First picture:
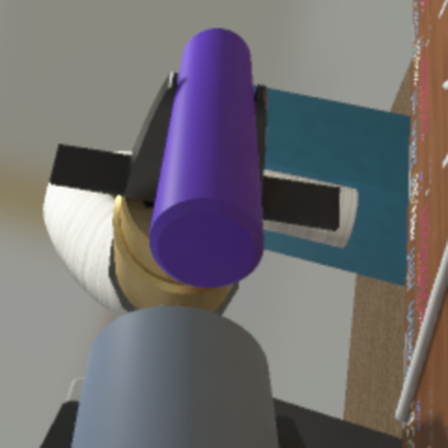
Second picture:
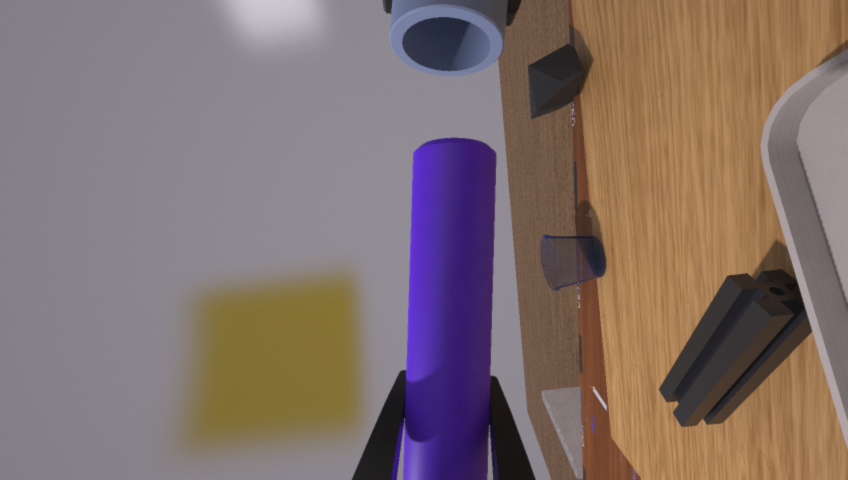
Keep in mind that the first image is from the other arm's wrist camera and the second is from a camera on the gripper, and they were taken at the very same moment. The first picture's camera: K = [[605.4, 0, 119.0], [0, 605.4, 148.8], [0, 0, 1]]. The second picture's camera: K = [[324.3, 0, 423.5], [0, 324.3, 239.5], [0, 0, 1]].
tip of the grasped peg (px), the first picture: [205, 251]
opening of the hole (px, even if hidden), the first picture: [176, 369]
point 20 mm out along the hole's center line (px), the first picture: [179, 288]
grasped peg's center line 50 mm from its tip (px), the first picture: [212, 134]
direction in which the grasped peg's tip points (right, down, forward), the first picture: [-0.16, 0.51, -0.85]
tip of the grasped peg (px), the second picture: [454, 149]
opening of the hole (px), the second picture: [445, 47]
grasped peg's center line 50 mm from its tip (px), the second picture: [449, 320]
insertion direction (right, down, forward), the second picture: [0.09, -1.00, 0.01]
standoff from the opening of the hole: 26.4 mm
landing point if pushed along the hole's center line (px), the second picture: [462, 59]
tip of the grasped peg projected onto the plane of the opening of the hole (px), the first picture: [208, 352]

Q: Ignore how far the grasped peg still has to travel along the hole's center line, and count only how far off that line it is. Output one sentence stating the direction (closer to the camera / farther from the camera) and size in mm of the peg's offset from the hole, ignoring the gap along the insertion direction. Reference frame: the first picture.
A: The peg is 4.5 mm closer to the camera.

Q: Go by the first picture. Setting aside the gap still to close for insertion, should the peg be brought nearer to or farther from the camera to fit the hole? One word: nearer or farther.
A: farther

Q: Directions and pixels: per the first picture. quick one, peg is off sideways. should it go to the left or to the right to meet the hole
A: to the left

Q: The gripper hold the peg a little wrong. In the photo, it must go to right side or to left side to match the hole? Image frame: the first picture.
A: Left side

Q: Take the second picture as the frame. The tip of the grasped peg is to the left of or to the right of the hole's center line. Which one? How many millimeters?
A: right, 4.9 mm

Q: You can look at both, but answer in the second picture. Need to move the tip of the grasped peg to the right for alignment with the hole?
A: no
